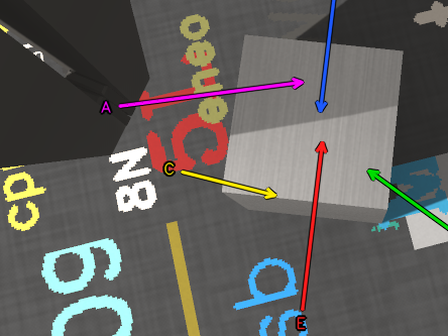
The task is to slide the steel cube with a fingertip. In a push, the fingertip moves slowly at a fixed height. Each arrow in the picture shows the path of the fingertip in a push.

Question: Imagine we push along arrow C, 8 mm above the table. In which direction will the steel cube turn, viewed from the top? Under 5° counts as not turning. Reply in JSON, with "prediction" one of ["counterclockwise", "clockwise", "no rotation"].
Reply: {"prediction": "counterclockwise"}
